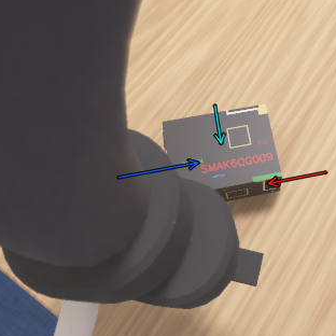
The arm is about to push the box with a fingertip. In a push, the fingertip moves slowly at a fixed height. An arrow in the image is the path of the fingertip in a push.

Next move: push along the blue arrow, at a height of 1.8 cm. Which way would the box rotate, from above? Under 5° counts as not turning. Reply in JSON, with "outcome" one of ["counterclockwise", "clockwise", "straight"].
{"outcome": "straight"}
